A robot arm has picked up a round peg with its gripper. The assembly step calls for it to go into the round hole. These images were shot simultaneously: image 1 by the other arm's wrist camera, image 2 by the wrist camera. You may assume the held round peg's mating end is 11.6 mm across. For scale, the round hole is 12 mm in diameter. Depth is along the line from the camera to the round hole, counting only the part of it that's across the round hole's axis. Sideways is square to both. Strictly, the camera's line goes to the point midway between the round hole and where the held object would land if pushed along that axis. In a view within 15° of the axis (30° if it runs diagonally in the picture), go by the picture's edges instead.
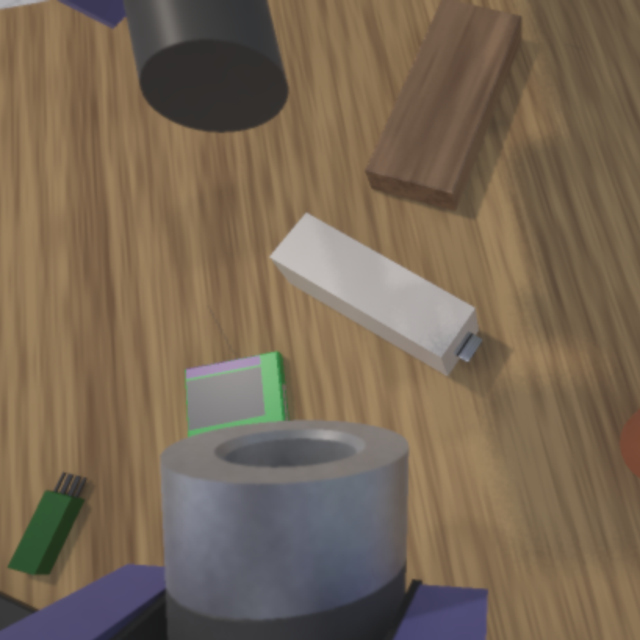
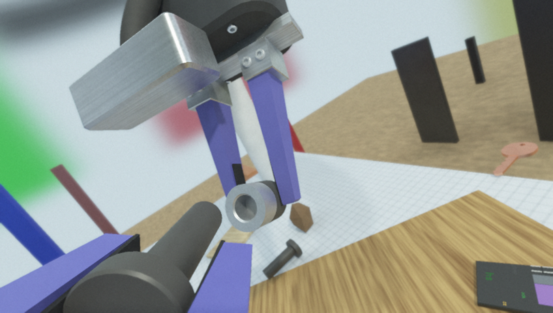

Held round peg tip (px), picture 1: (218, 90)
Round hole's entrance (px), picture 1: (293, 446)
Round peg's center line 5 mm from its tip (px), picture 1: (207, 41)
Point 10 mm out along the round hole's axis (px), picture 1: (292, 342)
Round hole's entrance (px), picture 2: (244, 208)
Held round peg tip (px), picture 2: (205, 217)
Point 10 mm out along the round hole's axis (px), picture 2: (231, 212)
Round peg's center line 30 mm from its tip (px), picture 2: (162, 274)
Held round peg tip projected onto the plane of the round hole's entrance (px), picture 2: (253, 202)
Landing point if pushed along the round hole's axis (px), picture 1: (227, 446)
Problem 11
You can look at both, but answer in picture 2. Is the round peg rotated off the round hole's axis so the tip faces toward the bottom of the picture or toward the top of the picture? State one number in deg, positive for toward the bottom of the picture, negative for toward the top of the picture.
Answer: -18
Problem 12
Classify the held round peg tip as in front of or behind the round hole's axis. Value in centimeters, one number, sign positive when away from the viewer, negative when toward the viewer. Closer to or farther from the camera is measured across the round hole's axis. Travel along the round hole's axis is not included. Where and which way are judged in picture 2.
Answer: -0.57
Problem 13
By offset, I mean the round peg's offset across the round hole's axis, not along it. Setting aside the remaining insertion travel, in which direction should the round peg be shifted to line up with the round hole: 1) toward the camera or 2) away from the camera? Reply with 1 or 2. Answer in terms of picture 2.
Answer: 2
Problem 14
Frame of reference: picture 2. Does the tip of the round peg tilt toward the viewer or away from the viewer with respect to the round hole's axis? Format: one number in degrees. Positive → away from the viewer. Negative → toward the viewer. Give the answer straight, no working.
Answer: 19
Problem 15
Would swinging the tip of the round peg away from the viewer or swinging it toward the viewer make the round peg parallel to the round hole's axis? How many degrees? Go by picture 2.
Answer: Toward, 19°
